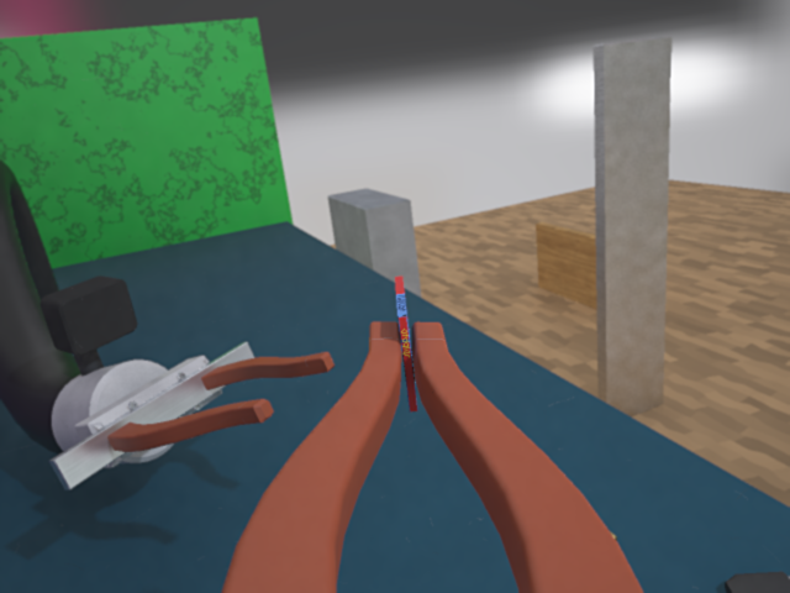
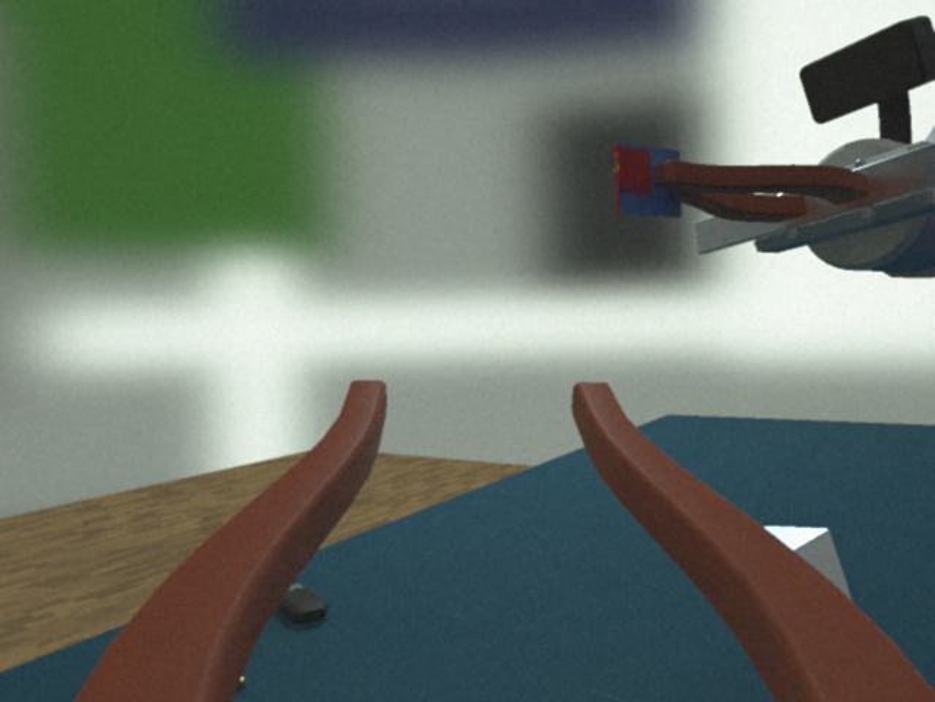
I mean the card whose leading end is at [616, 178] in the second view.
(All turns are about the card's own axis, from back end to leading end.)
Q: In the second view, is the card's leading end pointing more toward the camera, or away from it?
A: toward
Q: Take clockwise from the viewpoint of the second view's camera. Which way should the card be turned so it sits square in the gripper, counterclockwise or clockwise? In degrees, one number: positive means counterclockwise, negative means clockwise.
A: +8
